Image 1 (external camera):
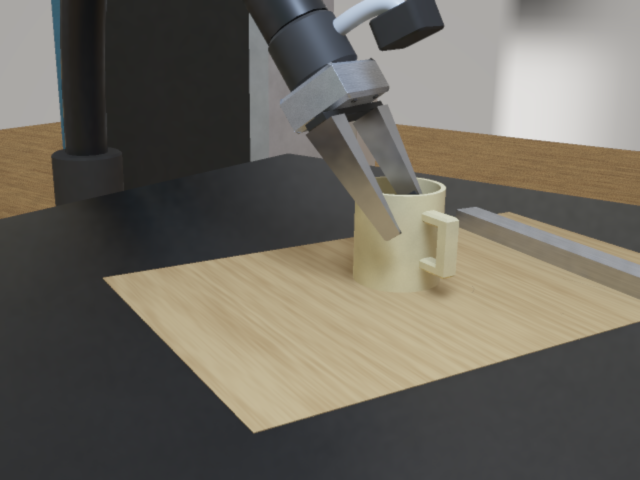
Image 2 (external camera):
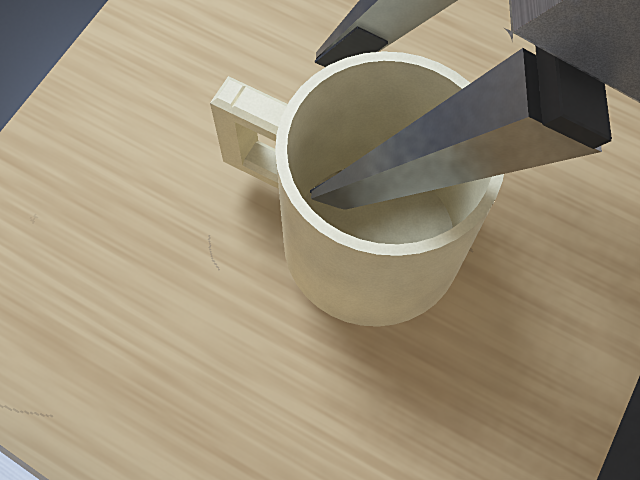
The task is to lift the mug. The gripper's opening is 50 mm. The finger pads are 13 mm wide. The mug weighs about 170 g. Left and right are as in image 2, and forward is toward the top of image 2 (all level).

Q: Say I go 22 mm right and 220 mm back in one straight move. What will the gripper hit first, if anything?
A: The mug
